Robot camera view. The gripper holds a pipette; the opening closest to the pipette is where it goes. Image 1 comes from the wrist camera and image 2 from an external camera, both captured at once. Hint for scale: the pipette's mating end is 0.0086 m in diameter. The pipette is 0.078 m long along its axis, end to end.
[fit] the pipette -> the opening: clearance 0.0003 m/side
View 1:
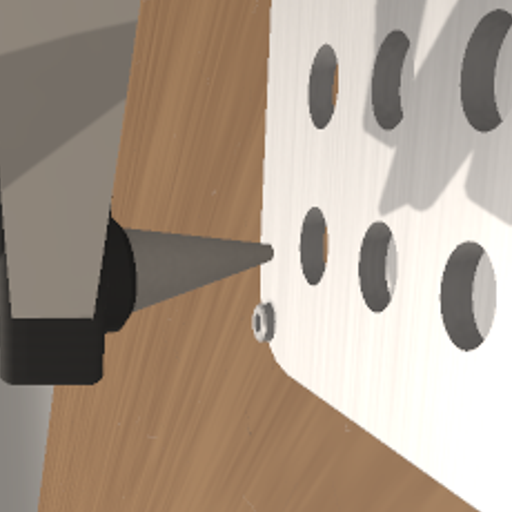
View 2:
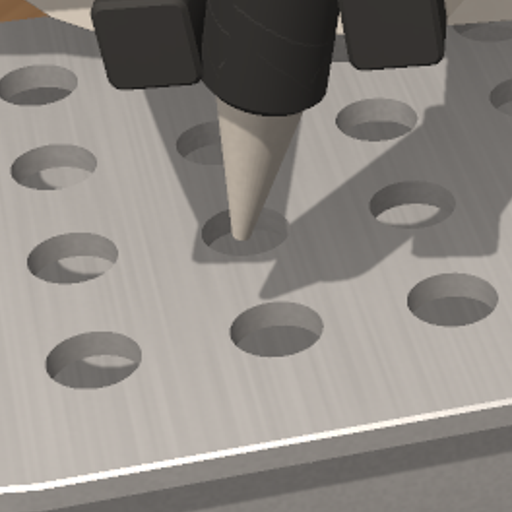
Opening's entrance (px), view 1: (377, 267)
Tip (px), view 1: (269, 252)
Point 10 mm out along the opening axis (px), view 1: (279, 270)
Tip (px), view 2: (241, 235)
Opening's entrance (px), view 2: (276, 328)
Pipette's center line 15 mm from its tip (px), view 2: (260, 100)
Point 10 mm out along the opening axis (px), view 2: (266, 244)
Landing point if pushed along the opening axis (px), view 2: (252, 323)
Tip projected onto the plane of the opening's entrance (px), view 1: (369, 249)

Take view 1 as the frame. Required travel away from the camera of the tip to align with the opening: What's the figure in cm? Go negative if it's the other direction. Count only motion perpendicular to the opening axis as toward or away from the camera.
-0.19

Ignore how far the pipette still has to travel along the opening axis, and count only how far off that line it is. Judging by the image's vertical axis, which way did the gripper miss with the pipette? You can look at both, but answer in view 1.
Up

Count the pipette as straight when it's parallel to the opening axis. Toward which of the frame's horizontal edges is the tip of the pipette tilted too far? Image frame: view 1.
Toward the top edge

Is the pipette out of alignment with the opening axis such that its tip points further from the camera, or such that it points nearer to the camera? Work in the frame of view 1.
Further

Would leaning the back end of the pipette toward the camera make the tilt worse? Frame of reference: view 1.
Yes
